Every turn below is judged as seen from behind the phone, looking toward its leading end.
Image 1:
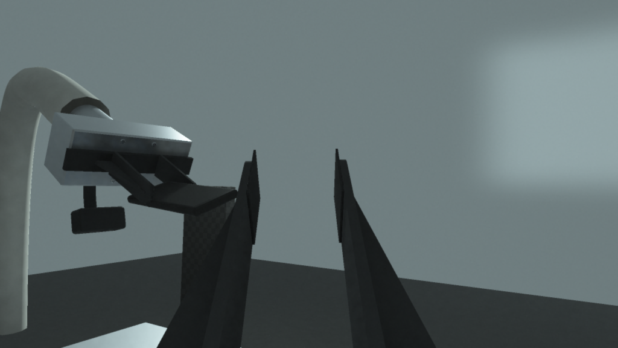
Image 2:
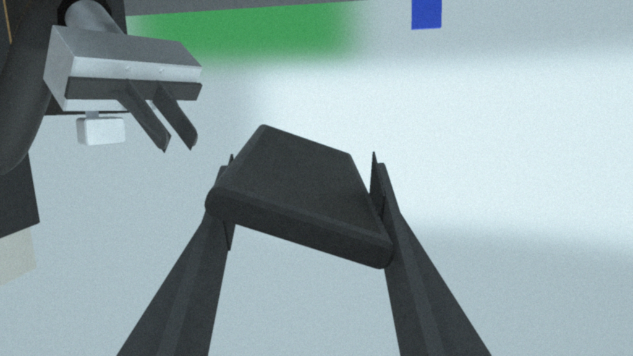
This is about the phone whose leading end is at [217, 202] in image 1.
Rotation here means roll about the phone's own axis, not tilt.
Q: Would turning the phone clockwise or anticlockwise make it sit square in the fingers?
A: anticlockwise
